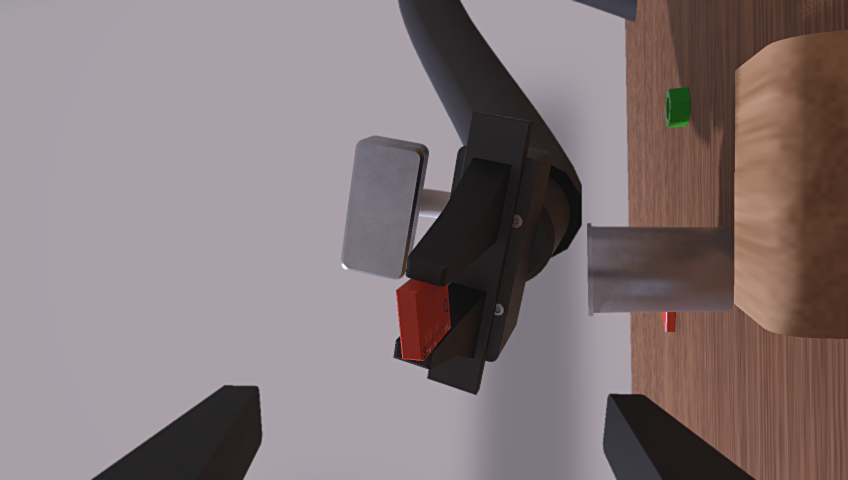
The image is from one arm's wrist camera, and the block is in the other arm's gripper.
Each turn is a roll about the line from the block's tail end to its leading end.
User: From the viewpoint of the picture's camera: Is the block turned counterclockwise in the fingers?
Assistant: Yes
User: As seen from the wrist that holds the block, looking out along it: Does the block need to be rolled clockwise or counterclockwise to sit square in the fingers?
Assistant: Counterclockwise
